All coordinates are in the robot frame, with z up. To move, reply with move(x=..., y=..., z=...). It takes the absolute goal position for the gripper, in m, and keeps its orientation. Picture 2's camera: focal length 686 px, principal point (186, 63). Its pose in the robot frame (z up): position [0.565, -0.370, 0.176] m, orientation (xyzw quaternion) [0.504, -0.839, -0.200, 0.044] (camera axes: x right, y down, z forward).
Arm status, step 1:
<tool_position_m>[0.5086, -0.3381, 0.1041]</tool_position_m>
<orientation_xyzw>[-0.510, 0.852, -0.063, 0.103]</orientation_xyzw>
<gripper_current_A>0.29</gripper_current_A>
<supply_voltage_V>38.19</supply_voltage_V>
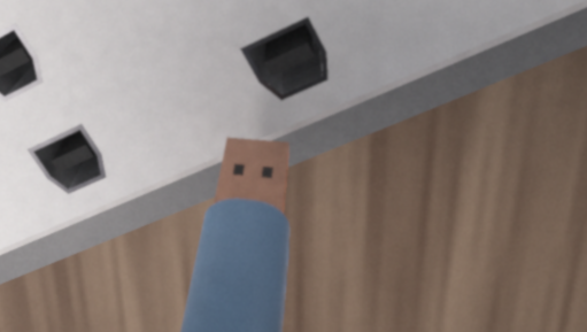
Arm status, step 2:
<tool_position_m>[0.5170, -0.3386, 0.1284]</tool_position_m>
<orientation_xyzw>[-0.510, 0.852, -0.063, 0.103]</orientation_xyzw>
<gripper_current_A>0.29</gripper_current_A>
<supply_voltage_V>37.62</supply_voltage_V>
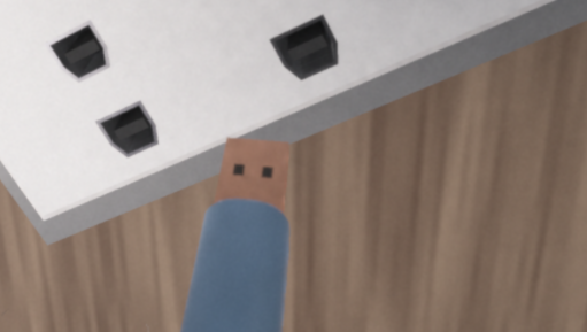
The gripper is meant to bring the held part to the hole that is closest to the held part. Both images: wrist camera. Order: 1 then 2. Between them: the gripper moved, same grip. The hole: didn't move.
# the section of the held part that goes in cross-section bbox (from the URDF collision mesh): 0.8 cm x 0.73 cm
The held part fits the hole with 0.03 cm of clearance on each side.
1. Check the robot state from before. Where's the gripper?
[0.5170, -0.3386, 0.1284]
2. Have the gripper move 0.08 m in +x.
move(x=0.5970, y=-0.3386, z=0.1284)
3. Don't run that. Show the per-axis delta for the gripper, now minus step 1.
[0.0084, -0.0005, 0.0243]
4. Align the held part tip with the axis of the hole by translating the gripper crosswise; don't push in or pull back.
move(x=0.5170, y=-0.3469, z=0.1284)
